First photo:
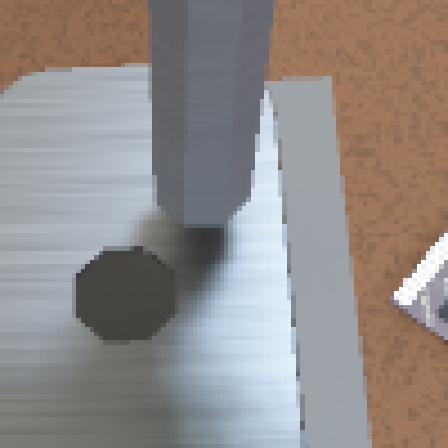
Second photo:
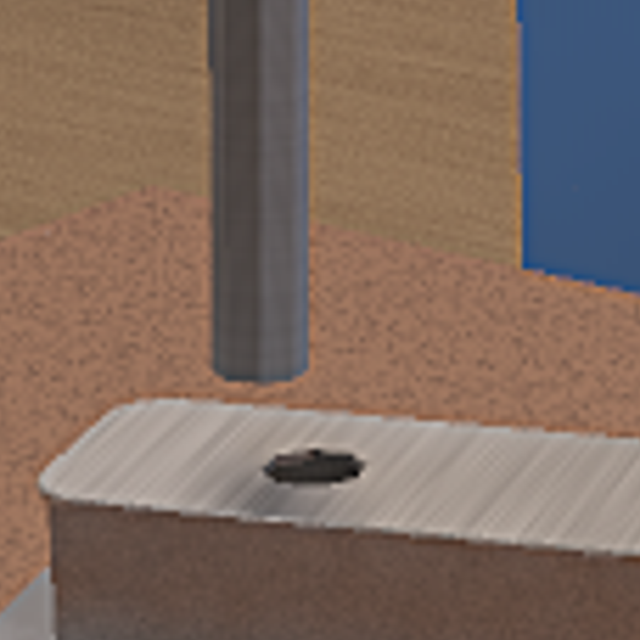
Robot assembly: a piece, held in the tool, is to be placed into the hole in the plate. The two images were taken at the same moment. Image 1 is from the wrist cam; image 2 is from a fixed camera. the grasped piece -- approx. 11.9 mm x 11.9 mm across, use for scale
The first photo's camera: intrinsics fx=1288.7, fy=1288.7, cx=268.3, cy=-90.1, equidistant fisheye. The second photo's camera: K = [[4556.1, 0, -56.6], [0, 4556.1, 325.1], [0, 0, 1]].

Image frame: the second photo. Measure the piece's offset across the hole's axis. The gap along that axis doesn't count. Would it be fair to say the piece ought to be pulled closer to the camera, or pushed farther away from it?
pulled
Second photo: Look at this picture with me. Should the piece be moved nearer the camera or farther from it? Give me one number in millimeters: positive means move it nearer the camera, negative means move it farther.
+13.5 mm
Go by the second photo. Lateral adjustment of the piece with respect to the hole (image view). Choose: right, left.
Right
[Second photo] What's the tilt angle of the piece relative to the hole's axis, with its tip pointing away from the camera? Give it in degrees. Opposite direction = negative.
-2.3
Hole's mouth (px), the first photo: (125, 294)
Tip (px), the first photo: (201, 182)
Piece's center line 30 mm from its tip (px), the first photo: (207, 59)
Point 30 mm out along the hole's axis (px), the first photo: (101, 191)
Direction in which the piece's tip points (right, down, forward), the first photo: [-0.06, 0.61, 0.79]
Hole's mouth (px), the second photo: (314, 467)
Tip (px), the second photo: (259, 370)
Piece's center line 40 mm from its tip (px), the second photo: (258, 75)
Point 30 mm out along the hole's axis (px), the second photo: (306, 248)
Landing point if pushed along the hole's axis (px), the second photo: (262, 433)
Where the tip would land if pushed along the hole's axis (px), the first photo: (203, 213)
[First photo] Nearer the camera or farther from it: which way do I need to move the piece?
Nearer the camera.
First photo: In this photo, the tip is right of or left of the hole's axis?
Right
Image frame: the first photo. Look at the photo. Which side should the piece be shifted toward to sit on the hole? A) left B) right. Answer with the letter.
A
